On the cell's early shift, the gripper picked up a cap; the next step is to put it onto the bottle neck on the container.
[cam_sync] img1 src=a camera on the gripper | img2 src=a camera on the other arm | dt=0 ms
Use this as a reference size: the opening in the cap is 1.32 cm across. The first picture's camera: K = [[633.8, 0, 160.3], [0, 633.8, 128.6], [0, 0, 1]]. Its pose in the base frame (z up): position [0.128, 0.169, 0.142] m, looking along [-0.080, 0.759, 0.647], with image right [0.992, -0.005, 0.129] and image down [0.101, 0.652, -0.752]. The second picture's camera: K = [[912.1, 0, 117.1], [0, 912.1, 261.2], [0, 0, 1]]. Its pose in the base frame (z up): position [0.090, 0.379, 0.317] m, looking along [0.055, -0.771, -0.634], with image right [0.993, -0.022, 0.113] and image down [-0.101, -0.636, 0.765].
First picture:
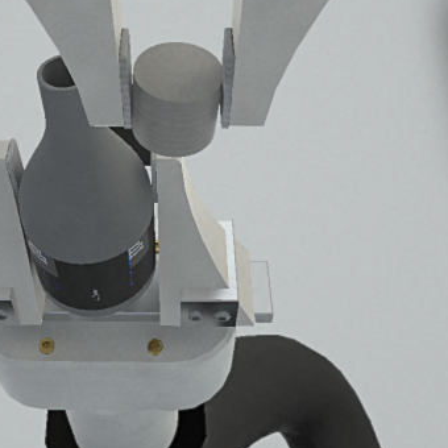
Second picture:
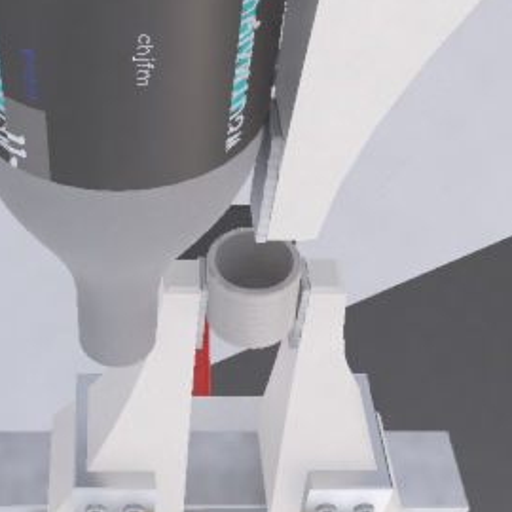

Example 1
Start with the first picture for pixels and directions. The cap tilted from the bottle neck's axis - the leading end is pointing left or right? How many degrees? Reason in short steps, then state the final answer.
Leading end at [173, 126]
10 mm back along its center line: [176, 88]
If it were straight, that would be at [173, 88]
The difference has a component of 3.6 px right
At about 5.54 px/mm, that's 3.6 / 5.54 = 0.6 mm
Its back end leans asin(0.6 / 10) = 3° that way, so its leading end points left
So: left, 3°
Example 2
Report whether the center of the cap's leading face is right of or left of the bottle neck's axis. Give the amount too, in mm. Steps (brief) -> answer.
Leading end at [173, 126], bottle neck at [65, 71]
Gap along the axis ≈ 0.9 mm
Pushed straight on, it lands at [173, 130]
Its miss has a component of 102.3 px right
Scale that way ≈ 4.97 px/mm
Offset = 102.3 / 4.97 = 20.6 mm
So: right, 20.6 mm
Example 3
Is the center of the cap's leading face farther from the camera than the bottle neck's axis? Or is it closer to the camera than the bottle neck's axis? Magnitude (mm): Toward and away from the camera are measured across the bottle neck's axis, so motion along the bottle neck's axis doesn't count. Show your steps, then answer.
Leading end at [173, 126], bottle neck at [65, 71]
Gap along the axis ≈ 0.9 mm
Pushed straight on, it lands at [173, 130]
Its miss has a component of 67.8 px closer to the camera
Scale that way ≈ 3.44 px/mm
Offset = 67.8 / 3.44 = 19.7 mm
So: closer, 19.7 mm
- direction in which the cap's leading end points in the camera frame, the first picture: [-0.05, 0.69, 0.73]
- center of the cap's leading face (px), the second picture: [253, 259]
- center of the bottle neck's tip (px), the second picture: [117, 336]
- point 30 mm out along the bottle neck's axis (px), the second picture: [117, 438]
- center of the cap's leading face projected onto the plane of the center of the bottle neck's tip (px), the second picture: [254, 256]
